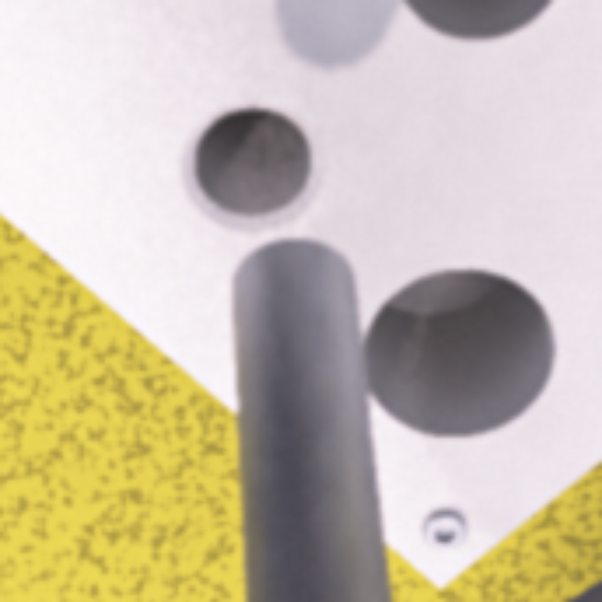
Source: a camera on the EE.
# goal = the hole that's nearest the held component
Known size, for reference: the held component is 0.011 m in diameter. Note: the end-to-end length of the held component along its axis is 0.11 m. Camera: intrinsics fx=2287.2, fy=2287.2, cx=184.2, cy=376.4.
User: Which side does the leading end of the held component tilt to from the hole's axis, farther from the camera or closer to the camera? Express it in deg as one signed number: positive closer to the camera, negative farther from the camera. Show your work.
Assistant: Leading end at (292, 279)
30 mm back along its center line: (312, 525)
If it were straight, that would be at (308, 459)
The difference has a component of 70.5 px farther from the camera
At about 11.02 px/mm, that's 70.5 / 11.02 = 6.4 mm
Its back end leans asin(6.4 / 30) = 12° that way, so its leading end points closer to the camera
Answer: +12
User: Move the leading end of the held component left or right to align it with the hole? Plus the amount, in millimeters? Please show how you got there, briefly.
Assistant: Leading end at (292, 279), hole at (253, 167)
Gap along the axis ≈ 24.4 mm
Pushed straight in, it lands at (281, 163)
Its miss has a component of 29.1 px right
Scale that way ≈ 10.38 px/mm
Offset = 29.1 / 10.38 = 2.8 mm
Answer: 2.8 mm left
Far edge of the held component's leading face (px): (295, 317)
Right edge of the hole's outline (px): (312, 163)
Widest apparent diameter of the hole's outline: 119 px
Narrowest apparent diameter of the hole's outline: 108 px
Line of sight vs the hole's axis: 24 degrees
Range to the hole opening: 22.2 cm
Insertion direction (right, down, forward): [0.00, -0.49, 0.87]
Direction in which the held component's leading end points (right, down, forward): [-0.02, -0.67, 0.75]
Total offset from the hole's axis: 2.8 mm
